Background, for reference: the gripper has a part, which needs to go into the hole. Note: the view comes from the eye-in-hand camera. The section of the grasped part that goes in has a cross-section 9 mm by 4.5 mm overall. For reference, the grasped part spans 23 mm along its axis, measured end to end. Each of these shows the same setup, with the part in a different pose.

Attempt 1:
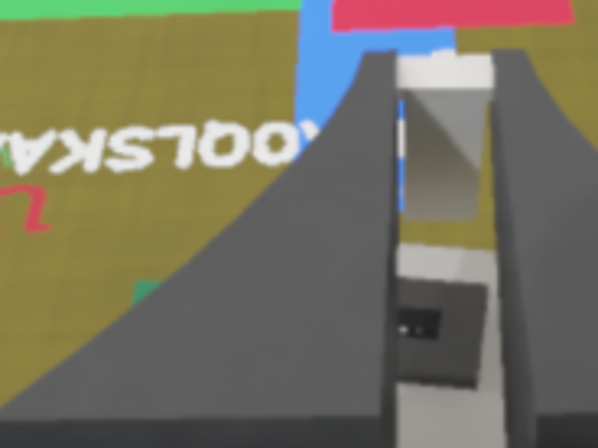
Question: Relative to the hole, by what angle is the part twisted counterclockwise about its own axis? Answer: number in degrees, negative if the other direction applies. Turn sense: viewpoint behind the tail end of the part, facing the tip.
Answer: 9
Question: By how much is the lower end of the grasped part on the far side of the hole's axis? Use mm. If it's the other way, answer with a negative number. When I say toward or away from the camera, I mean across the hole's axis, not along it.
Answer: 2
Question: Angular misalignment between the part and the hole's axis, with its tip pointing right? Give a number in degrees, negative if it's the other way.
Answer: -2
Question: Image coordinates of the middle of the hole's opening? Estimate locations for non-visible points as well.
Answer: (403, 321)
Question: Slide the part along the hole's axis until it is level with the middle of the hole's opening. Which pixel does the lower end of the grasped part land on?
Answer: (439, 307)

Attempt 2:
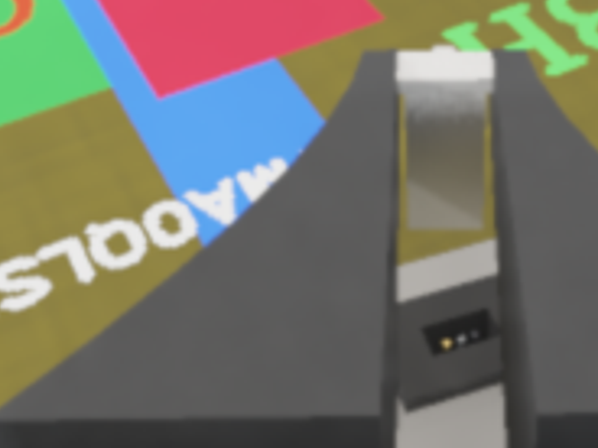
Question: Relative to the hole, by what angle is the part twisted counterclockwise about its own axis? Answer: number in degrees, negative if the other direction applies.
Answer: -19
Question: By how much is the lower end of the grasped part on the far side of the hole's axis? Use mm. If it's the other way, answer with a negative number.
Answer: 0
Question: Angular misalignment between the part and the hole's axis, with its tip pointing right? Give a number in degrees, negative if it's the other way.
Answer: -2
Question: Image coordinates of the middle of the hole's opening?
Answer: (461, 331)
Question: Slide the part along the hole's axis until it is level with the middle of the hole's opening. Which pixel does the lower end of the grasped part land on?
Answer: (450, 333)

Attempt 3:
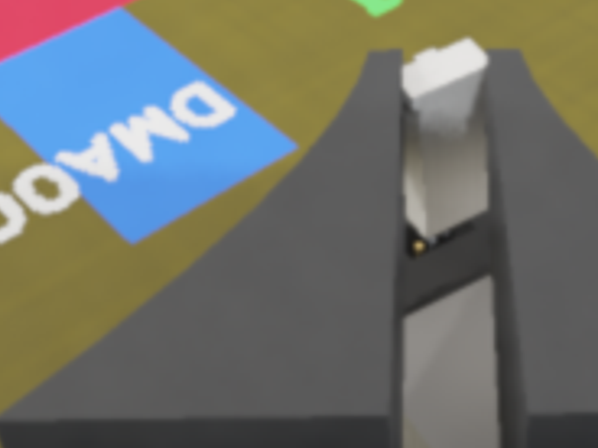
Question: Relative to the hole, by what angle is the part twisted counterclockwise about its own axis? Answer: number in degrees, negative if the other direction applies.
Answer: -1
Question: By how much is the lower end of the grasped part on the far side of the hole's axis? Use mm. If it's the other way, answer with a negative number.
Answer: 0
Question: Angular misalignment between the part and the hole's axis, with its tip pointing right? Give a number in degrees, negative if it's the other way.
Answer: 2
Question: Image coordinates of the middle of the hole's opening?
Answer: (432, 231)
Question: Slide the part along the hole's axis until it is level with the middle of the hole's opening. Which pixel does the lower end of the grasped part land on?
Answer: (447, 230)

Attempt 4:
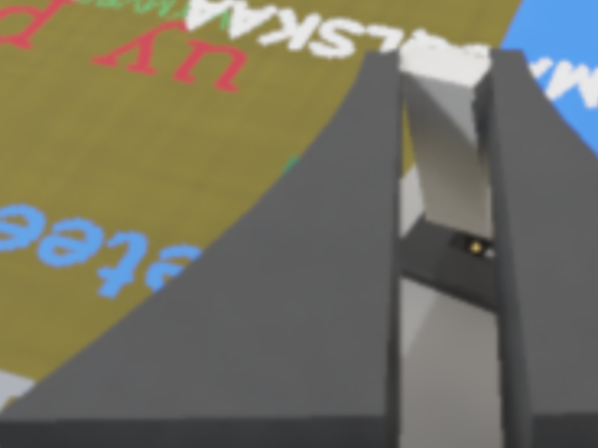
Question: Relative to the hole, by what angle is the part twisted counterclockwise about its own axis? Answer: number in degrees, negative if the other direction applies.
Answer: -1
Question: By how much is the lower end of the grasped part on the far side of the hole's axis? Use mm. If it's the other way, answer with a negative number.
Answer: 0
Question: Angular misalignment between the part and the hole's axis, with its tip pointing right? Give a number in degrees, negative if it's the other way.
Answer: 7
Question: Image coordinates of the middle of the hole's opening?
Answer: (490, 244)
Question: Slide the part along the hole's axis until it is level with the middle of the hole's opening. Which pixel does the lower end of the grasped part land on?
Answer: (467, 245)

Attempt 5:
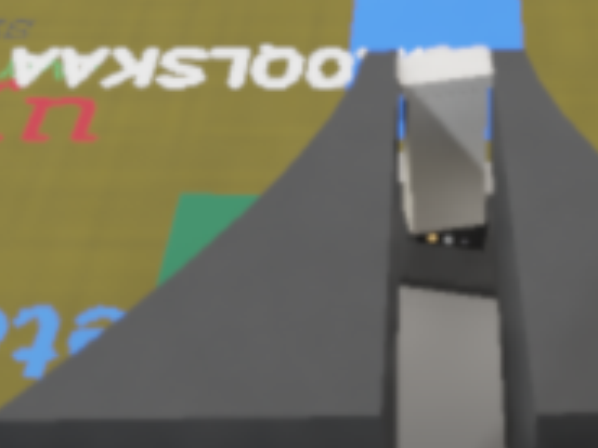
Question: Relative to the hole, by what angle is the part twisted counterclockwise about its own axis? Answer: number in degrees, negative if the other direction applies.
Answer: 22
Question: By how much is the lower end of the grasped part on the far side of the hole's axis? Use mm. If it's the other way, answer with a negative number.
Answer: -2
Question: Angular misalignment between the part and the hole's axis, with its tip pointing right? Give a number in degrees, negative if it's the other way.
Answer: 0
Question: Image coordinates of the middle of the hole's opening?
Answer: (448, 231)
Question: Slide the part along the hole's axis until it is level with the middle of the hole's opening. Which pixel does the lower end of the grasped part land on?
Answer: (444, 242)

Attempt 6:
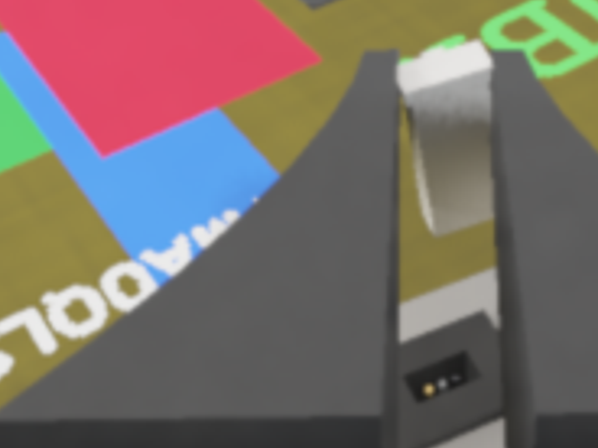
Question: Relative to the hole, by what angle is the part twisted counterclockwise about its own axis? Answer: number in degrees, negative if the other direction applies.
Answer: -6
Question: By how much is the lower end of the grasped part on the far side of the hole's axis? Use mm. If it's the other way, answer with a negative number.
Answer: 2
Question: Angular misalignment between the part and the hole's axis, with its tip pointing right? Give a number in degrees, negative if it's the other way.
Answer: 4
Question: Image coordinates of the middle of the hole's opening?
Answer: (442, 376)
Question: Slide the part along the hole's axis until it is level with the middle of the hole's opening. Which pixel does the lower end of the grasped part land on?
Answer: (470, 364)

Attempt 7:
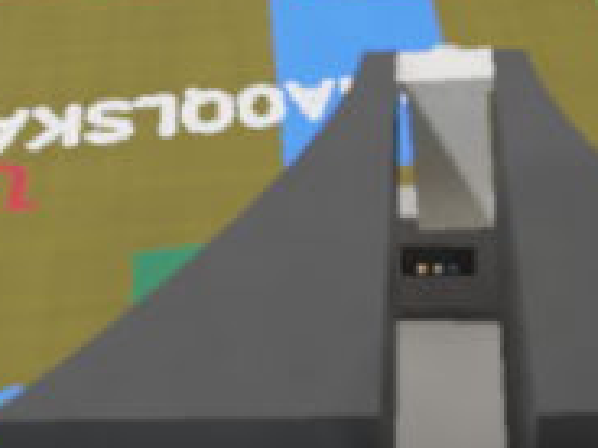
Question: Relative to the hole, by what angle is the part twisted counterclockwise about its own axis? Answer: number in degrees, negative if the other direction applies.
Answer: 2
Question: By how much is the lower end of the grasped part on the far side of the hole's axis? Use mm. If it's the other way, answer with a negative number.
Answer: -1
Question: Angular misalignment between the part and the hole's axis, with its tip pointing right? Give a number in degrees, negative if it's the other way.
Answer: 3
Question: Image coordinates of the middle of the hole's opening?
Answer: (437, 260)
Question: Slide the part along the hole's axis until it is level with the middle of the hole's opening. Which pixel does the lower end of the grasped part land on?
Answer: (456, 267)

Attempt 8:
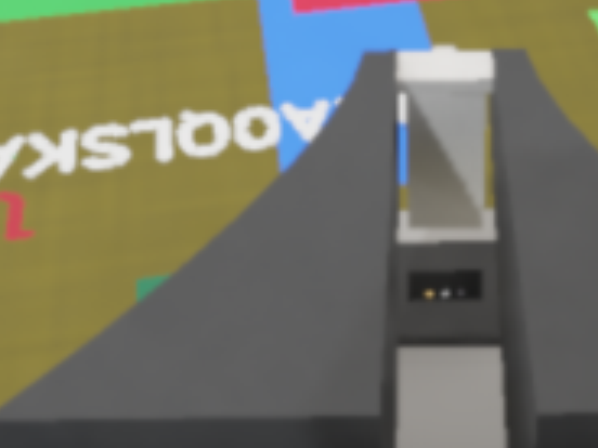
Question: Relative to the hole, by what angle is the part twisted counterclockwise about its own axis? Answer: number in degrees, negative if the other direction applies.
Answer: 0
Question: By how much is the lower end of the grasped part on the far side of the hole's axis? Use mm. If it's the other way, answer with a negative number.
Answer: 0
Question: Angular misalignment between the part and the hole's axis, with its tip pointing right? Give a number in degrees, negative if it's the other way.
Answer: 0
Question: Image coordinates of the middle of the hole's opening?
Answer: (445, 285)
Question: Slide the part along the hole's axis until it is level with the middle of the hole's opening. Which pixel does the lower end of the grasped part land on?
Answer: (445, 285)
